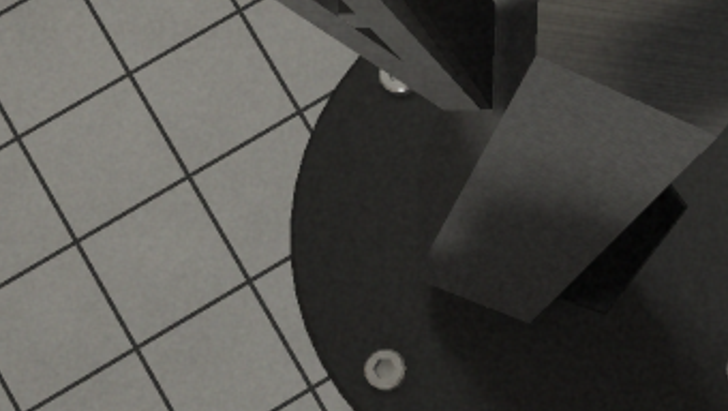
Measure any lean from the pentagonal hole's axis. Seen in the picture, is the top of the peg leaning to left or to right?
right
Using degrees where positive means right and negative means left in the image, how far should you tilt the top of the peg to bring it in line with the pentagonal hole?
-22°
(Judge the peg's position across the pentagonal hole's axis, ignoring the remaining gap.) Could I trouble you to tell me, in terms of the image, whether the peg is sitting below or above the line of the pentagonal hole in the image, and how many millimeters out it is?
Below, 4.5 mm
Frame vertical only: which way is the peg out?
Toward the bottom
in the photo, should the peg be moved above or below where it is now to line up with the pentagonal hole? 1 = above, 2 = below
1
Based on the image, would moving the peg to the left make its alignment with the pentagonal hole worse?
Yes
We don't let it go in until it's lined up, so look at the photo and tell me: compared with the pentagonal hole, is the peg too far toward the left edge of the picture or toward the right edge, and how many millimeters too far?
Toward the left edge, 9.4 mm
